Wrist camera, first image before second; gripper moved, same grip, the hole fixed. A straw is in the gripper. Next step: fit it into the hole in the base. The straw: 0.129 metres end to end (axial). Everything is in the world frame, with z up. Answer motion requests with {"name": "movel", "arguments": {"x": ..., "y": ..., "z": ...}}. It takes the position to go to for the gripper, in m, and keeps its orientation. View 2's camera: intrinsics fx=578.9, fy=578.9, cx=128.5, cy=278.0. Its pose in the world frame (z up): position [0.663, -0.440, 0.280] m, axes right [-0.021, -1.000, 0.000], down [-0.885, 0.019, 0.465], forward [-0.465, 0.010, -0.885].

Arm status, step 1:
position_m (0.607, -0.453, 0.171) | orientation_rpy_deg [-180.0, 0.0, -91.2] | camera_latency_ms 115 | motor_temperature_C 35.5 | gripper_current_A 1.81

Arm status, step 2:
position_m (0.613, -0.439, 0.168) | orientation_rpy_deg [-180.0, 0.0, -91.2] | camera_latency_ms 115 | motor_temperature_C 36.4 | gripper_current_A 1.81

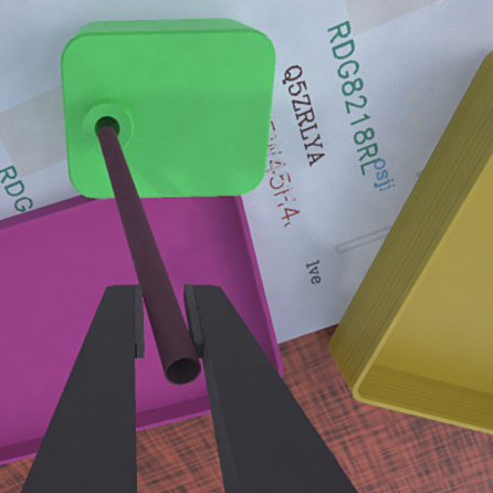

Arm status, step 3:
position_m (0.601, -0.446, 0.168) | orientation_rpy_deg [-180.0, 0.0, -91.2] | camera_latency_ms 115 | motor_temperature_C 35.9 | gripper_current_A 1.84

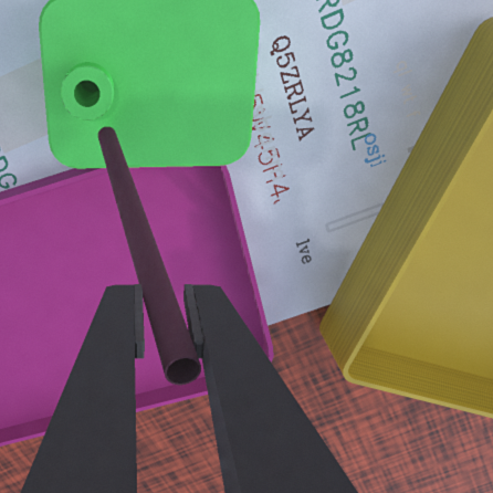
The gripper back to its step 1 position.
{"name": "movel", "arguments": {"x": 0.607, "y": -0.453, "z": 0.171}}
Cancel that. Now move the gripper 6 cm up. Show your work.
Now at (0.601, -0.446, 0.168)
Move by (0.000, 0.000, 0.060)
x: 0.601 + 0.000 = 0.601
y: -0.446 + 0.000 = -0.446
z: 0.168 + 0.060 = 0.228
Final answer: {"name": "movel", "arguments": {"x": 0.601, "y": -0.446, "z": 0.228}}
